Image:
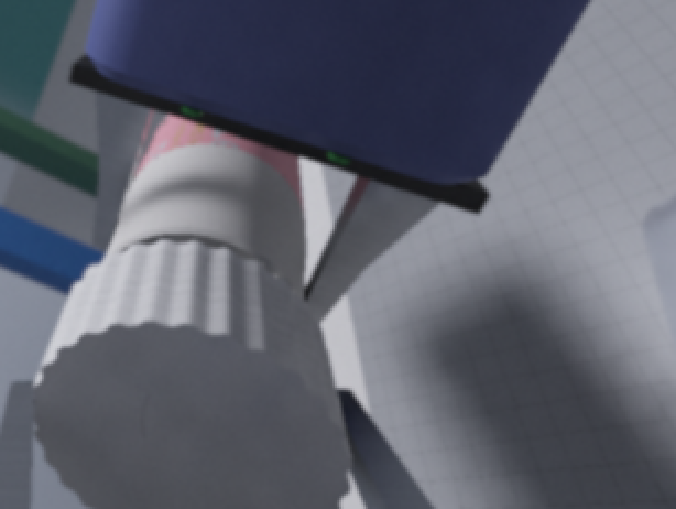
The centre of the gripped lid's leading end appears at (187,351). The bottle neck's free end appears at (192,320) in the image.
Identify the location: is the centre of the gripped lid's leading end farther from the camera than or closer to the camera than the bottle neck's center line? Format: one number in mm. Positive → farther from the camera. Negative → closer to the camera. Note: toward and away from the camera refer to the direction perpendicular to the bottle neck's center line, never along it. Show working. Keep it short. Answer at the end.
Leading end at (187,351), bottle neck at (192,320)
Gap along the axis ≈ 13.7 mm
Pushed straight on, it lands at (194,312)
Its miss has a component of 8.0 px closer to the camera
Scale that way ≈ 3.14 px/mm
Offset = 8.0 / 3.14 = 2.5 mm
Answer: -2.5

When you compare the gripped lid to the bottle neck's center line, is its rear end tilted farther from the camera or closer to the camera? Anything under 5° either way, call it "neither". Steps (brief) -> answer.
If it were straight, the gripped lid would be seen about 43° from end-on
It's seen about 43° from end-on
Its rear end leans 43 - 43 = 0°
Answer: neither

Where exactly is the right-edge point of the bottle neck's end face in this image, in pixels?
(299,350)

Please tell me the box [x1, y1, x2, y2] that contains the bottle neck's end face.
[96, 233, 301, 399]
